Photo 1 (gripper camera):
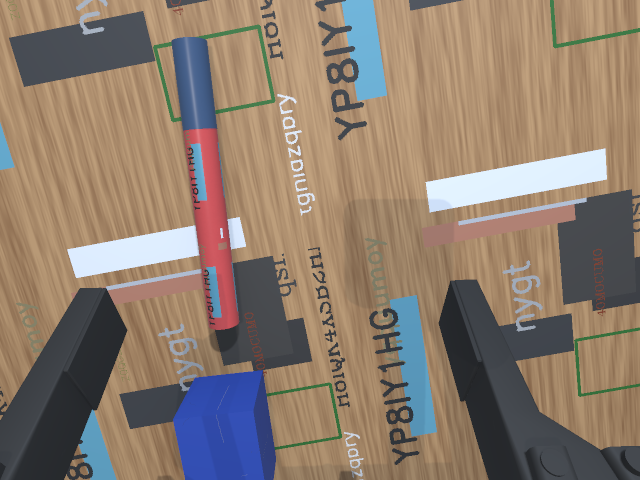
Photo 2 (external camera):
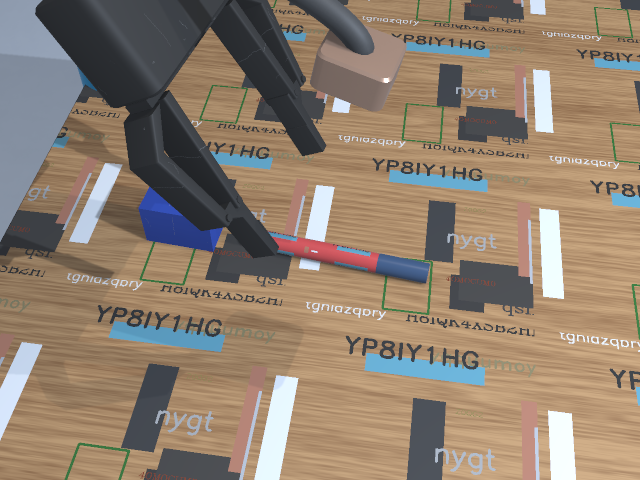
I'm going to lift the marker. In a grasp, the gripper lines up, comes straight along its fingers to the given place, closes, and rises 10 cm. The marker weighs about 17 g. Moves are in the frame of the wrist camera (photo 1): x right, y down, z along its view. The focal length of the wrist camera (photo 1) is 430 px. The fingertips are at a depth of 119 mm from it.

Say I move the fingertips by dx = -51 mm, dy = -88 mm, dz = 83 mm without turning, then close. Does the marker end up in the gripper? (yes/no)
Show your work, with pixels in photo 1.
Open fingertips: [92, 93] and [284, 89]
Their height above the table: 11 mm
Way in: clear.
The fingers overlap it by 11 mm from their tips.
Width at the pads: 16 mm
Once gripped, the pads press on it about 5° from head-on.
Weight: about 17 g
Center of mass: [207, 191]
The pads can hold that.
Answer: yes
